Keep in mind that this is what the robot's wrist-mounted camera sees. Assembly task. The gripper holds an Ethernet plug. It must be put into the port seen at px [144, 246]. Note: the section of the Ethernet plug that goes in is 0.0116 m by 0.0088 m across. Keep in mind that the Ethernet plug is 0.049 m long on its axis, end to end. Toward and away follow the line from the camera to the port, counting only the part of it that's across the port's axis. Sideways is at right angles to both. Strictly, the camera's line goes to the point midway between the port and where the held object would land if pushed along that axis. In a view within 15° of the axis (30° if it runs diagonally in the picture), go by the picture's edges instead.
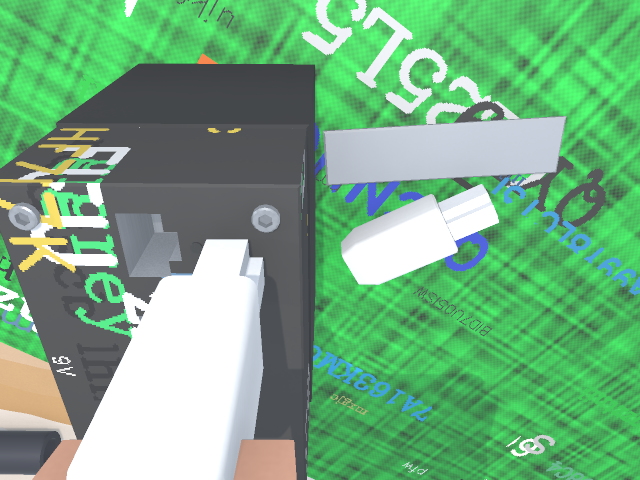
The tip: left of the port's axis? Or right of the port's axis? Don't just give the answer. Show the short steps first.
Tip at (230, 269), port at (144, 246)
Gap along the axis ≈ 1.8 mm
Pushed straight in, it lands at (232, 263)
Its miss has a component of 87.7 px right
Scale that way ≈ 6.18 px/mm
Offset = 87.7 / 6.18 = 14.2 mm
Answer: right
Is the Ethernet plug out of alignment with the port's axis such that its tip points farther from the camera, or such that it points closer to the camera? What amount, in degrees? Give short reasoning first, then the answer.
Tip at (230, 269)
30 mm back along its center line: (190, 412)
If it were straight, that would be at (188, 418)
The difference has a component of 6.1 px closer to the camera
At about 6.01 px/mm, that's 6.1 / 6.01 = 1.0 mm
Its tail end leans asin(1.0 / 30) = 2° that way, so its tip points farther from the camera
Answer: farther, 2°
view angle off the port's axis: 37°
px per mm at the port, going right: 6.4
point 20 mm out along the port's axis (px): (97, 327)
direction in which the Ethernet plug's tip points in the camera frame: [0.00, -0.49, 0.87]
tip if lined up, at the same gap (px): (140, 252)
